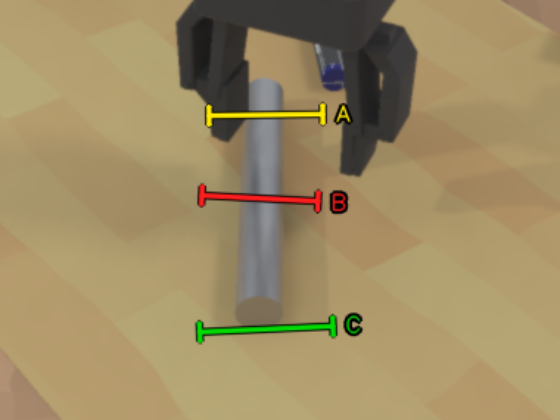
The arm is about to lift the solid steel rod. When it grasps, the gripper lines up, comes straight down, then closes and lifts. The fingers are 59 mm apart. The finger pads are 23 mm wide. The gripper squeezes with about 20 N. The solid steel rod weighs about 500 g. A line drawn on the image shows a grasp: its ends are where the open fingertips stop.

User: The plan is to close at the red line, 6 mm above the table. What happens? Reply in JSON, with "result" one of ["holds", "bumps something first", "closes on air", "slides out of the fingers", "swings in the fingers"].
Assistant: {"result": "holds"}
